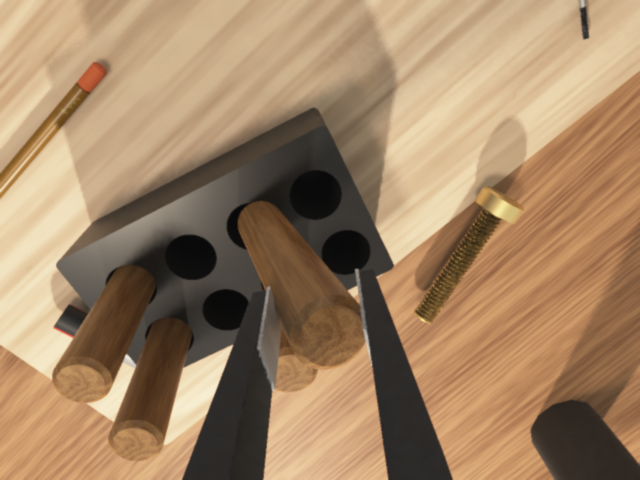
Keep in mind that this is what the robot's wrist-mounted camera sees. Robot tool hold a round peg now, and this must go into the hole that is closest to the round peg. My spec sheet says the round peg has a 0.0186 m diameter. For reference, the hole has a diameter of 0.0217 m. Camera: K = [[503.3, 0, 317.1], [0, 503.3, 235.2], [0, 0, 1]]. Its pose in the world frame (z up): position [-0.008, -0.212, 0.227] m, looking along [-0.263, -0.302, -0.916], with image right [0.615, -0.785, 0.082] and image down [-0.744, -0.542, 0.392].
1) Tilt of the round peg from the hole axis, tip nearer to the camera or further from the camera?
further
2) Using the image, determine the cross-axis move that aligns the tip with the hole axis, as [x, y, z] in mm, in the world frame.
[-4.2, 0.8, 0.0]
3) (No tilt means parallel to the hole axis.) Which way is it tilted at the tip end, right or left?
left
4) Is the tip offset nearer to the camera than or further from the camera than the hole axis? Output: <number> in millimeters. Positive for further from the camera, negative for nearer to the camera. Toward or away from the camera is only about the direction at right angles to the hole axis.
-3.2
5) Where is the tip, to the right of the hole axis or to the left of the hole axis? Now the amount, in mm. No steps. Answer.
right, 2.9 mm
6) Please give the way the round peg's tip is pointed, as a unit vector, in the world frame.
[-0.20, 0.07, -0.98]
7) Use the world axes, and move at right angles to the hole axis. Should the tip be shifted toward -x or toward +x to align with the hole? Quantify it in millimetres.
-x, 4.2 mm
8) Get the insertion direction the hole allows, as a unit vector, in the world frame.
[0.00, 0.00, -1.00]
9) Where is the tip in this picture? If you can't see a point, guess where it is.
[259, 222]
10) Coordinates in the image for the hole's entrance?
[252, 227]
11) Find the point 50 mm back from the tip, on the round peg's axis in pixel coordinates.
[283, 260]
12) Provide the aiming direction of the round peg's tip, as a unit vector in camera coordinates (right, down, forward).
[-0.26, -0.27, 0.93]
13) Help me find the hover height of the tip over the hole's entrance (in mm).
1.8 mm
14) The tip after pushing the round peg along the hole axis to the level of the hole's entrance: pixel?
[260, 220]
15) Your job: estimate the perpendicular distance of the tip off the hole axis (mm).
4.3 mm
